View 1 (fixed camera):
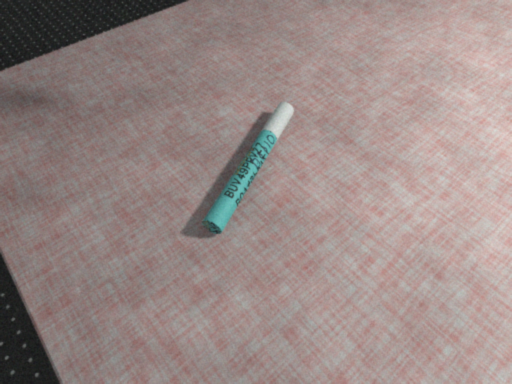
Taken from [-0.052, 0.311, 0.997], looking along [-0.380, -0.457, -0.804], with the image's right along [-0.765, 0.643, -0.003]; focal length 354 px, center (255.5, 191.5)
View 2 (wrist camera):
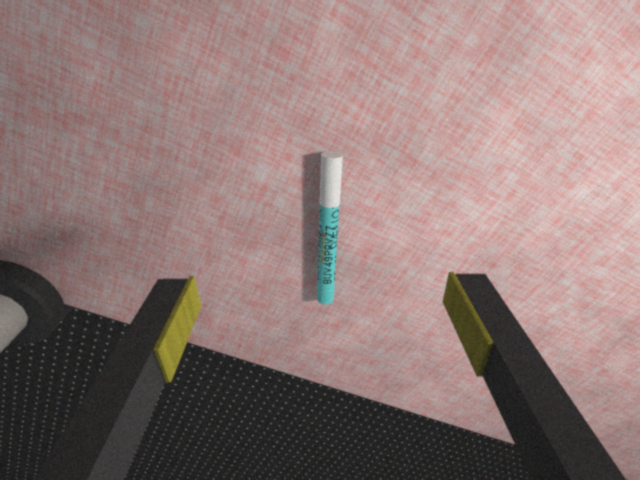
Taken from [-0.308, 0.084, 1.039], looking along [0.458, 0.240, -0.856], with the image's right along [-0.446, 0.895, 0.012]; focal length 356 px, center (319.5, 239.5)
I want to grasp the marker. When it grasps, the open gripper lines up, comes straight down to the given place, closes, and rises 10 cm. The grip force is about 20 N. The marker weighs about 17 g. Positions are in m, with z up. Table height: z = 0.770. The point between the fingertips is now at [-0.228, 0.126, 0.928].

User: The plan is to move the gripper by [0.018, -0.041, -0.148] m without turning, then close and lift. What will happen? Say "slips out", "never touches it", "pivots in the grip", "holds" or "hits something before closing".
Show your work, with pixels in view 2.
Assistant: Open fingertips: [193, 163] and [324, 161]
Their height above the table: 0.009 m
Way in: a finger hits the marker at [331, 172].
Answer: hits something before closing
